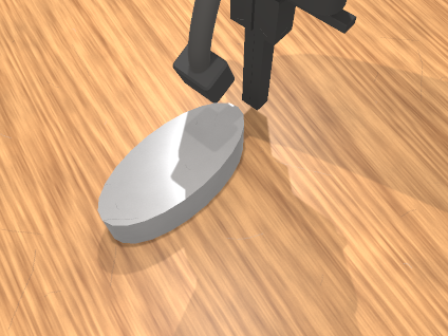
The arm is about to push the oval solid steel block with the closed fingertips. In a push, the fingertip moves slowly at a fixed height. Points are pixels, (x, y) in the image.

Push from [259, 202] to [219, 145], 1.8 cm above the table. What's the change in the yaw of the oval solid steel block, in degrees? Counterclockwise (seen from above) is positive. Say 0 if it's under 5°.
23
